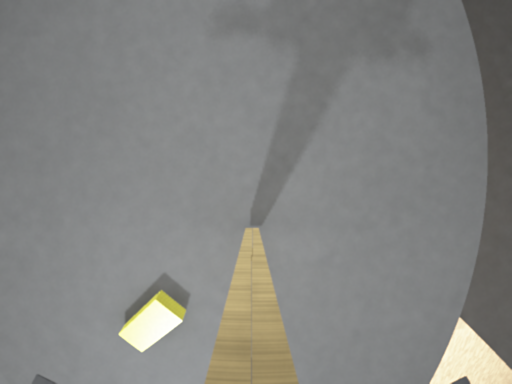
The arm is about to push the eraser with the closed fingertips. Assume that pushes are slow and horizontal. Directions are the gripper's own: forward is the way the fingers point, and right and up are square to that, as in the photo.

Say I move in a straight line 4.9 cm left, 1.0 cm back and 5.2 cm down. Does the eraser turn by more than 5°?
No

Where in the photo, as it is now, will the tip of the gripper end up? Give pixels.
[171, 310]
